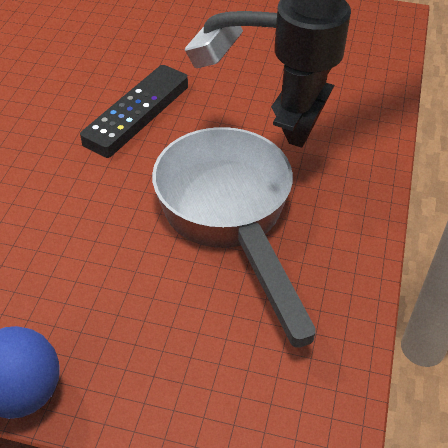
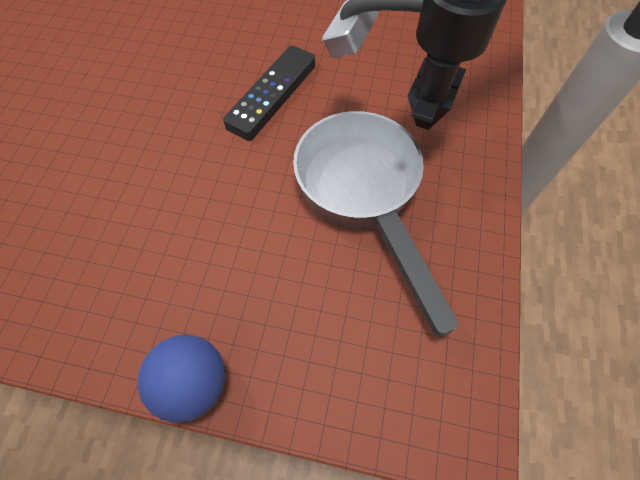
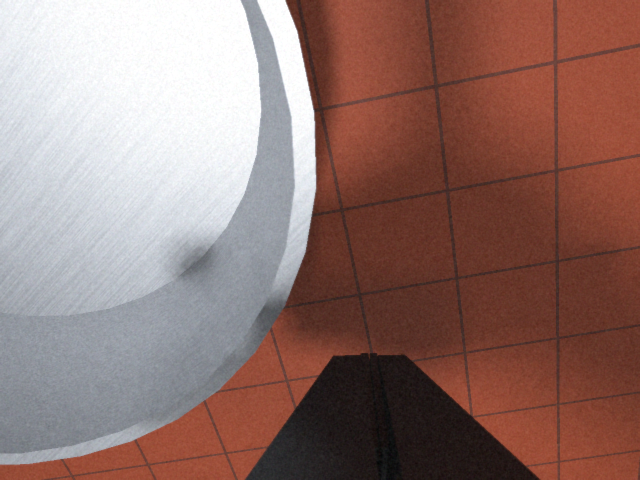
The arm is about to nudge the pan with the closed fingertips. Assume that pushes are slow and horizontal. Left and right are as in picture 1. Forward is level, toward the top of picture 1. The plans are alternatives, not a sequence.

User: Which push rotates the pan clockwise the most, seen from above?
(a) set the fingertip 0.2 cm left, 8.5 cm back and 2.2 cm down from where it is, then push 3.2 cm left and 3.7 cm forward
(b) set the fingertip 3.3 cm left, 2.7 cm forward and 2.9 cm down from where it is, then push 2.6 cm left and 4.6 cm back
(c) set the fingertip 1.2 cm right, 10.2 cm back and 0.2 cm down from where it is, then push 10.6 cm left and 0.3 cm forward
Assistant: (c)
